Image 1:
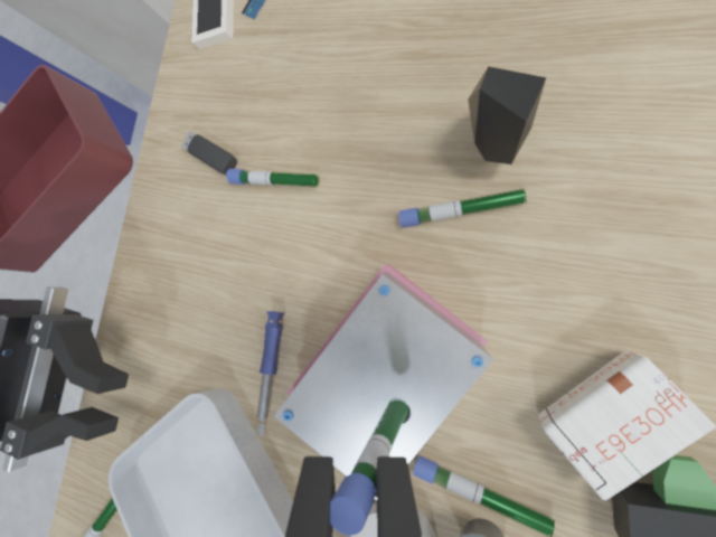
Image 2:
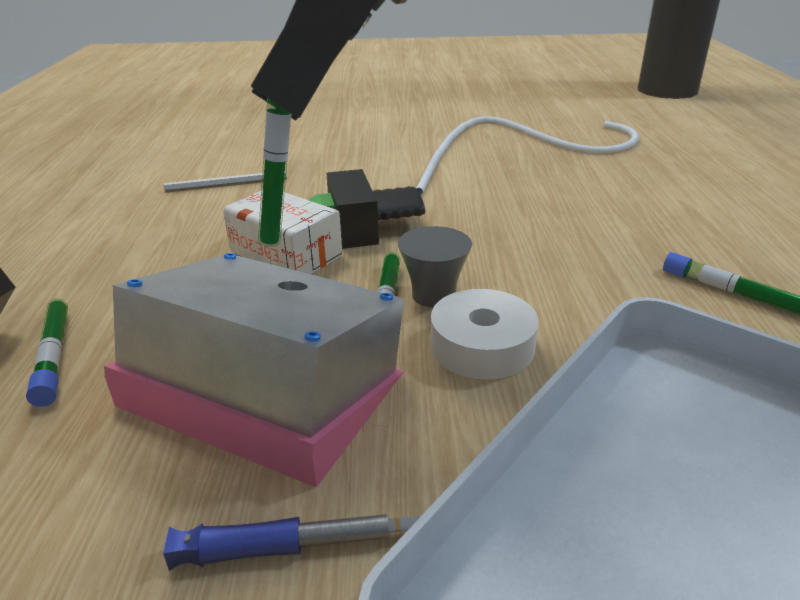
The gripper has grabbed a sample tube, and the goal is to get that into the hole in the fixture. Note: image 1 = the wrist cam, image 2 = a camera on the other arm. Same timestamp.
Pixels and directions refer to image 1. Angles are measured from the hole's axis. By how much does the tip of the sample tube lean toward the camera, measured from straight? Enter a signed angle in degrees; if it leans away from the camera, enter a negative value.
1.9°
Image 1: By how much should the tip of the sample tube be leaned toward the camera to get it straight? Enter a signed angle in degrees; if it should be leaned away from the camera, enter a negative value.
-1.9°
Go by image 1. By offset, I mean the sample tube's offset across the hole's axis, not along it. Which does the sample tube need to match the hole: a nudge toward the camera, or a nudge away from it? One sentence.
It needs a nudge away from the camera.
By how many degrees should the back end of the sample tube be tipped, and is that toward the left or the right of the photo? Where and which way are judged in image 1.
9.6°, toward the right.
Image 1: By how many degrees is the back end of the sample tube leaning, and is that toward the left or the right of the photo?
9.6°, toward the left.
